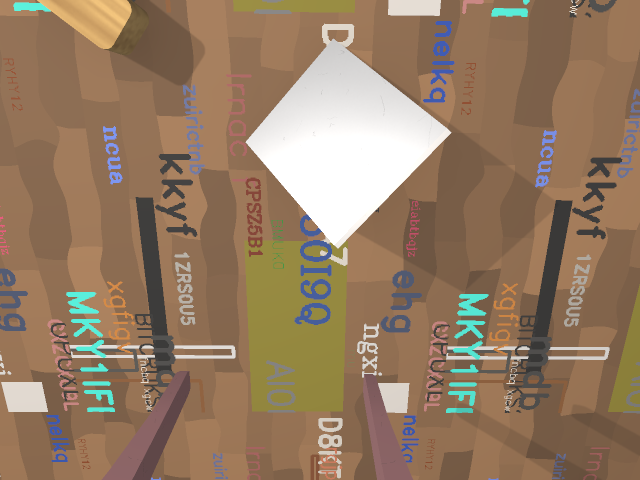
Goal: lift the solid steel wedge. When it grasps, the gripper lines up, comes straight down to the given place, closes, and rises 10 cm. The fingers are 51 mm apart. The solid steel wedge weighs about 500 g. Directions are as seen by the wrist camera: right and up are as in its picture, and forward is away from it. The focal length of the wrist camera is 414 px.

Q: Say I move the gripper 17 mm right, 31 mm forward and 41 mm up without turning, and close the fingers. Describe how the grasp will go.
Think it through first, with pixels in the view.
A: Open fingertips: (262, 238) and (401, 241)
Their height above the table: 35 mm
Way in: clear.
The fingers overlap it by 7 mm from their tips.
They meet a corner or a slope.
That's too steep for friction to hold.
Answer: It slips out as the fingers close.
